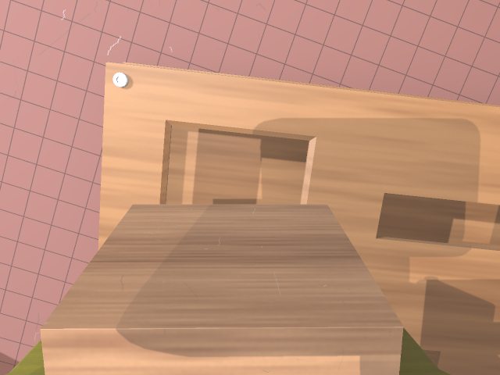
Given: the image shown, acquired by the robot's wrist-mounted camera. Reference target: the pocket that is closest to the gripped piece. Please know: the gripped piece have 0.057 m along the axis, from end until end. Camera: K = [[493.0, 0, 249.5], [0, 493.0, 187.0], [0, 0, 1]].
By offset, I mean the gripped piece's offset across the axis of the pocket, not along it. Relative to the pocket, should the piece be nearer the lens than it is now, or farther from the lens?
Nearer
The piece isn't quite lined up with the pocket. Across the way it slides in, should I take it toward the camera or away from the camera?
toward
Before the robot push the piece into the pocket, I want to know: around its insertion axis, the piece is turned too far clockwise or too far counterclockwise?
Too far counterclockwise
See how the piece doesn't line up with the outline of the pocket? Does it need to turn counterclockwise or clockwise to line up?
clockwise
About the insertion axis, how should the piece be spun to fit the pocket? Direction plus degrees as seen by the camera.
CW 6°
